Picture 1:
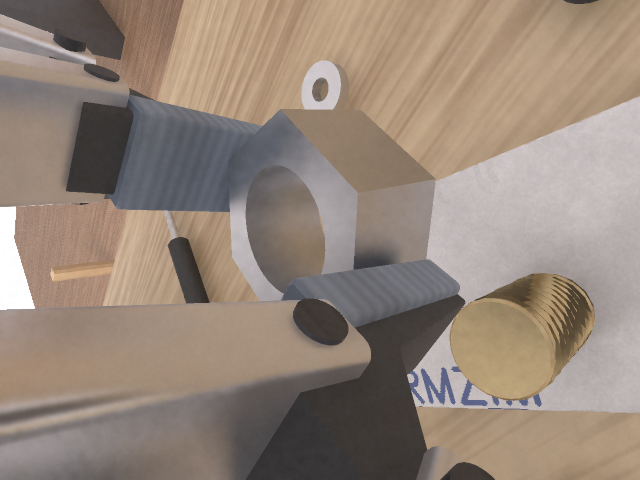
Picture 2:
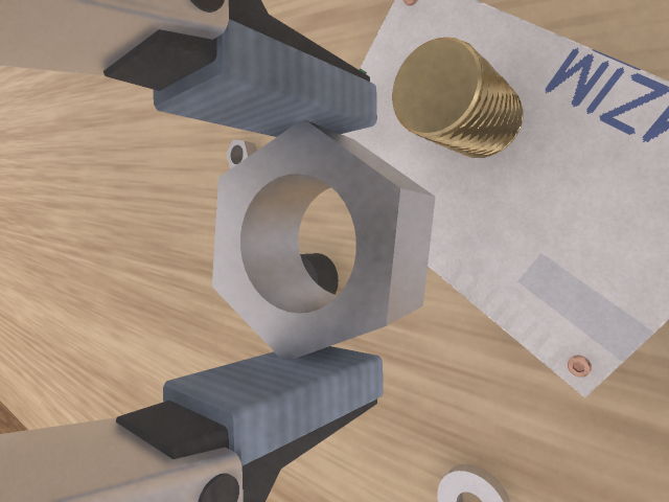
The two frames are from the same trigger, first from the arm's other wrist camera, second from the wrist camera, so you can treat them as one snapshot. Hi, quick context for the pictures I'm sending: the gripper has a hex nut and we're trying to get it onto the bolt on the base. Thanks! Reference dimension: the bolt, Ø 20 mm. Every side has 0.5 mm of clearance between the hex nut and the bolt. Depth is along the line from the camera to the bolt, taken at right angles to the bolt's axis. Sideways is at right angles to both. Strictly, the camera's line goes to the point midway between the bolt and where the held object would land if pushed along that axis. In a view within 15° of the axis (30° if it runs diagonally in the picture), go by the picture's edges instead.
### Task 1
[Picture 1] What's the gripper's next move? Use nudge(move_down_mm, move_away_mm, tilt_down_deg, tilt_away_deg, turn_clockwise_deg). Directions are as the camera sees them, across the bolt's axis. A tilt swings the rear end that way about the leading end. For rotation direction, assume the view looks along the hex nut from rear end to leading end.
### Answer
nudge(31.2, -7.8, -4, -7, 0)
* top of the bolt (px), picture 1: [496, 349]
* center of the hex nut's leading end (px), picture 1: [355, 215]
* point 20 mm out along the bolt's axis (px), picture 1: [445, 387]
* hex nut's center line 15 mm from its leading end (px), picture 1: [290, 230]
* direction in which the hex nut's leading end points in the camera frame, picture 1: [0.75, -0.20, 0.63]
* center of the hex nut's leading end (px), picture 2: [345, 240]
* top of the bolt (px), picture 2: [432, 86]
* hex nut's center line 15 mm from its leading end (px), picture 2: [300, 243]
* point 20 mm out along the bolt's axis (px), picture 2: [381, 53]
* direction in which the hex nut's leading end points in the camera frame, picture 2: [0.48, -0.05, 0.87]
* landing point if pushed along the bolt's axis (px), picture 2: [390, 239]
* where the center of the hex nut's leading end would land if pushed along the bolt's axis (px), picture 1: [405, 211]
